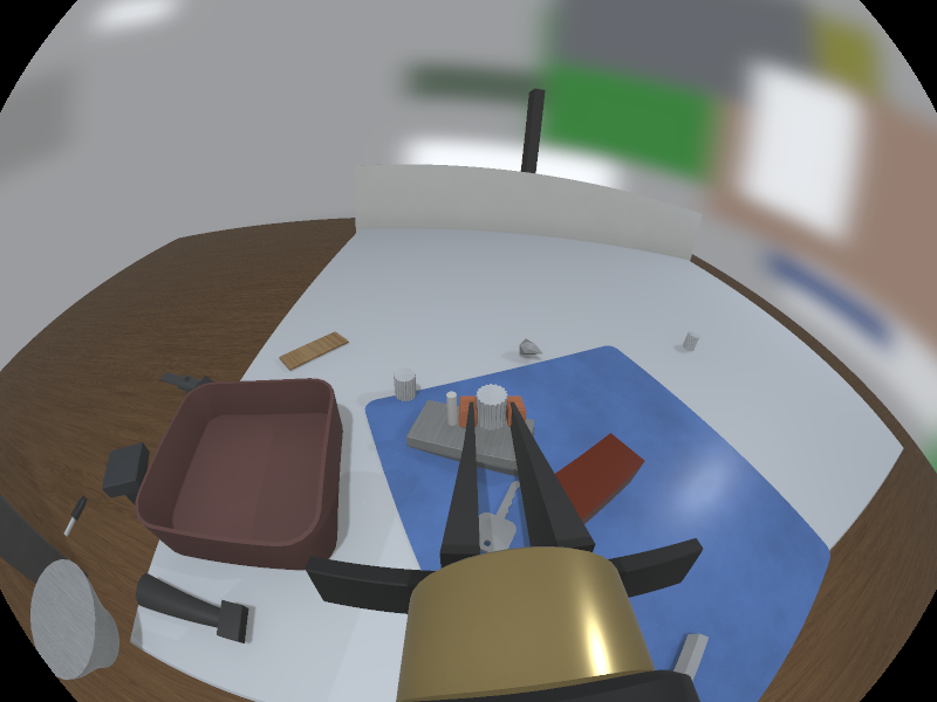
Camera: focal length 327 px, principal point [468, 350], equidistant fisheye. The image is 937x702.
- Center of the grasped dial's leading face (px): [491, 419]
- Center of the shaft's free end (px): [451, 394]
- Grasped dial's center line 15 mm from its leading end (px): [491, 401]
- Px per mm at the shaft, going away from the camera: 1.0
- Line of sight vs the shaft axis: 50°
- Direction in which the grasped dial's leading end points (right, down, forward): [0.02, 0.81, 0.58]
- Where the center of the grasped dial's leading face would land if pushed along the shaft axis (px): [490, 420]
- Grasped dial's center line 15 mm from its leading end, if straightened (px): [492, 400]

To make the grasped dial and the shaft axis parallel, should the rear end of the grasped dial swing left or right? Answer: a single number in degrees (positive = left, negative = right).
-1

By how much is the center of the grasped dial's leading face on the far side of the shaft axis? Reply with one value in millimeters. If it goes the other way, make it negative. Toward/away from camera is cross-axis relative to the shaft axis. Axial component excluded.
-24
